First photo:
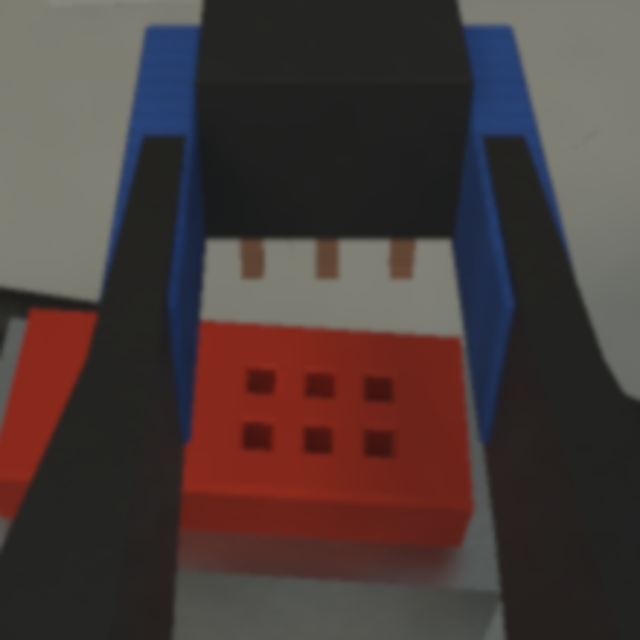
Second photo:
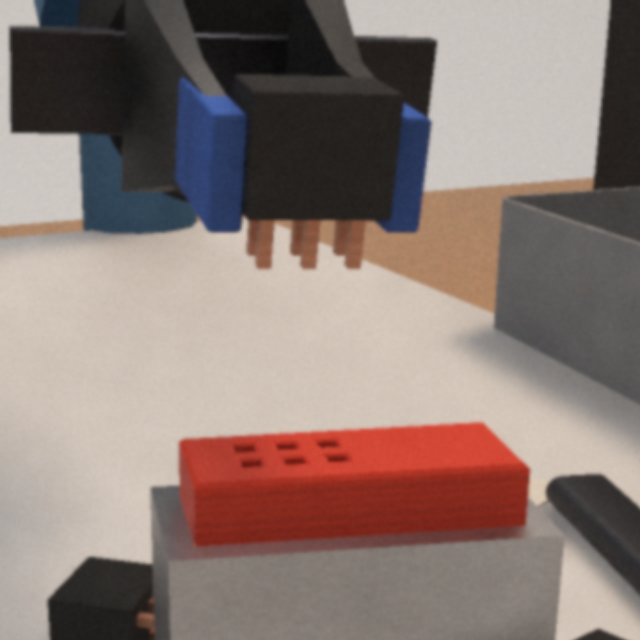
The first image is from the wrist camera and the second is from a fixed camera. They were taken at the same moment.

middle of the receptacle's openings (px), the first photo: (319, 410)
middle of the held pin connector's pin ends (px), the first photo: (325, 242)
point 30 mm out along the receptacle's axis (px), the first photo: (337, 275)
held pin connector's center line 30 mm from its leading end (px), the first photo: (331, 26)
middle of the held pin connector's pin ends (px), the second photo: (302, 260)
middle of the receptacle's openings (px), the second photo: (291, 452)
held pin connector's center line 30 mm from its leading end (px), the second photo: (317, 85)
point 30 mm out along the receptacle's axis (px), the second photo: (292, 294)
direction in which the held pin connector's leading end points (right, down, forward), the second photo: [-0.05, 0.90, 0.44]
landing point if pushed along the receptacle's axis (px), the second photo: (300, 452)
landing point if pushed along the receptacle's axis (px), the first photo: (306, 409)
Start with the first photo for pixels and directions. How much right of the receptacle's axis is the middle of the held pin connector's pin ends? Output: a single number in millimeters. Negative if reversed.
-2
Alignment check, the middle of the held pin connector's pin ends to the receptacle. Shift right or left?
right
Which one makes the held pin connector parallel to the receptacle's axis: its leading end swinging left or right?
left
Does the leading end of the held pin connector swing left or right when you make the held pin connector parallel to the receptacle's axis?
left
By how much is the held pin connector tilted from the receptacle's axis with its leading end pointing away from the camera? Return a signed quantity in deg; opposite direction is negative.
-5
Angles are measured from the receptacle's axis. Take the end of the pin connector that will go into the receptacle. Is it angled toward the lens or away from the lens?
Toward the lens
